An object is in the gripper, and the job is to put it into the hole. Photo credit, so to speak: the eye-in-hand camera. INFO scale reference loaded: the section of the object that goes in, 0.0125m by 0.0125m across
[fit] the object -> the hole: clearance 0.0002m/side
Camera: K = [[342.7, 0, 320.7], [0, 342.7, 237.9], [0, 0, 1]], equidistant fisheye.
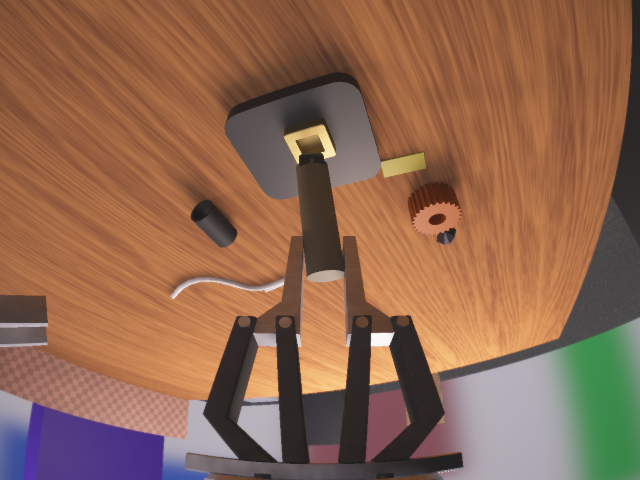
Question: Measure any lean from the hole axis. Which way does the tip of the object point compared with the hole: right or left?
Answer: Left
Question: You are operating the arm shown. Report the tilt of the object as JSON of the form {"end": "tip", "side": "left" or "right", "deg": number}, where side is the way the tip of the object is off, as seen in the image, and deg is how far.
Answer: {"end": "tip", "side": "left", "deg": 5}
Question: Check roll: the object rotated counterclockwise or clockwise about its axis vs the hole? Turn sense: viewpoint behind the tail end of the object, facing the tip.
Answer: Clockwise
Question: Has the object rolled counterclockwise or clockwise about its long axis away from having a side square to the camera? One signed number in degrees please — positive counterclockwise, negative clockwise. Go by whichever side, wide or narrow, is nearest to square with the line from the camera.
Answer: -4
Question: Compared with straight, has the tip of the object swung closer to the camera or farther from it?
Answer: closer
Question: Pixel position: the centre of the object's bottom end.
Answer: [310, 158]
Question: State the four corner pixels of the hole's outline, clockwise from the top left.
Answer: [295, 140], [317, 133], [325, 151], [303, 157]
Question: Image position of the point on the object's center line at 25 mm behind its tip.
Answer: [315, 196]
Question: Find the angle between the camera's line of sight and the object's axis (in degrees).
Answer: 48
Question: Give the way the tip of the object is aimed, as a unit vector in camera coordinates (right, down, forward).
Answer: [-0.11, -0.87, 0.48]
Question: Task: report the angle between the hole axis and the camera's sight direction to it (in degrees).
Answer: 39
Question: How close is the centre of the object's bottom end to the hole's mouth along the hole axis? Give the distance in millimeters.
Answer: 10.2 mm
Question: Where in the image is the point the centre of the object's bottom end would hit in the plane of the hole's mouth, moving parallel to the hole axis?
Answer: [310, 146]
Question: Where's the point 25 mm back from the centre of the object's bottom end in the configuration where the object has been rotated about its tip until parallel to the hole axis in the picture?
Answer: [310, 193]
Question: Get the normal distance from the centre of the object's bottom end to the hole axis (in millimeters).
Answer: 0.1
